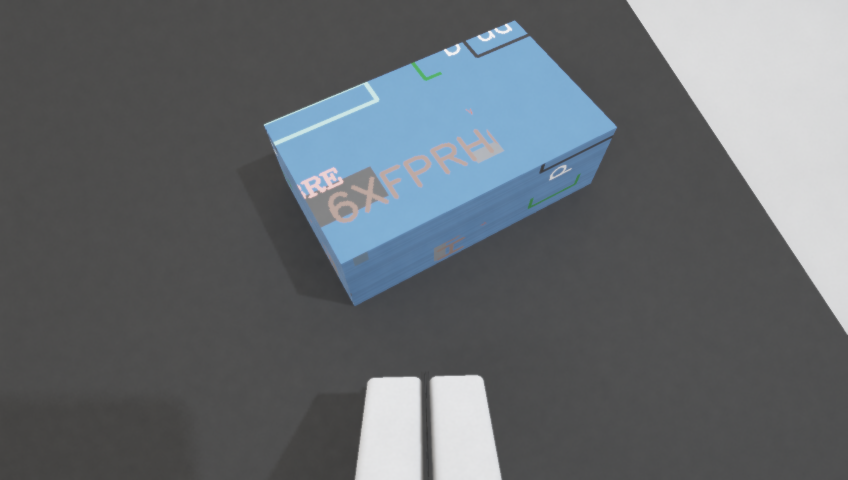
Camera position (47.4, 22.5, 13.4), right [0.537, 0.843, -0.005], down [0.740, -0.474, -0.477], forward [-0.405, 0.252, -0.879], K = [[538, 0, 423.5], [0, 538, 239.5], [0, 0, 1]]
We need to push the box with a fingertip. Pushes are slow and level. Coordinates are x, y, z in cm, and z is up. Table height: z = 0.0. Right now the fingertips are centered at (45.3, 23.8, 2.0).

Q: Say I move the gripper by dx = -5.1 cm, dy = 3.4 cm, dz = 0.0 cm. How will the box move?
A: It slides, and turns clockwise by about 25° (seen from above).

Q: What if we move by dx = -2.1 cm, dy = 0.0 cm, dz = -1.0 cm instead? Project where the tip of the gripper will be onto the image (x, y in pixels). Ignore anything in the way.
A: (379, 329)

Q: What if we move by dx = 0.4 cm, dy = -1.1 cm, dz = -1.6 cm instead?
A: (396, 456)

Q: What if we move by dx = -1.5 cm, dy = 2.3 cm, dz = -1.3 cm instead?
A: (469, 307)
